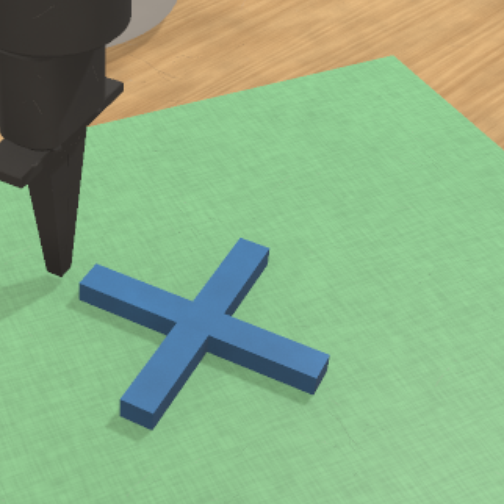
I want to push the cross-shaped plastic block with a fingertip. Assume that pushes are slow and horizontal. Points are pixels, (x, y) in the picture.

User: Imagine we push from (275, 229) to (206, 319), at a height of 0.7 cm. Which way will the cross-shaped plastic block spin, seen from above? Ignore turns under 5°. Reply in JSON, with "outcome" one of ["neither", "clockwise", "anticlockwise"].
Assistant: {"outcome": "neither"}
